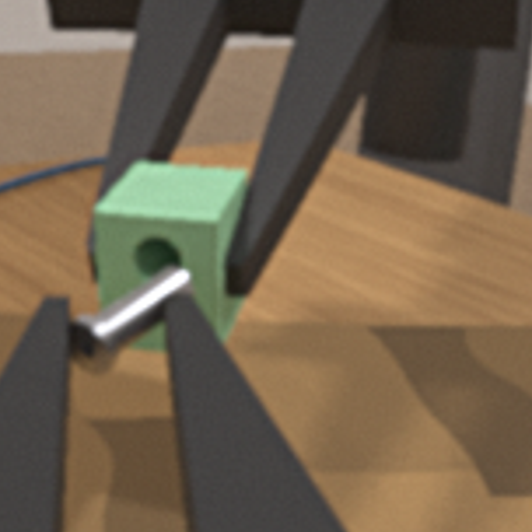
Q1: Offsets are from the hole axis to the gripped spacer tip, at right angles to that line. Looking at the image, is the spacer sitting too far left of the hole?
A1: No
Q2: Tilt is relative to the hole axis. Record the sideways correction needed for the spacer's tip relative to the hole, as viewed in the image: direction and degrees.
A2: Left, 23°
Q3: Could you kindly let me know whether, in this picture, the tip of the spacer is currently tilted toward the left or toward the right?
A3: The tip is tilted toward the right.
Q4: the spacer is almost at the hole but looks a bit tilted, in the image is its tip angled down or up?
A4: its tip is angled up.
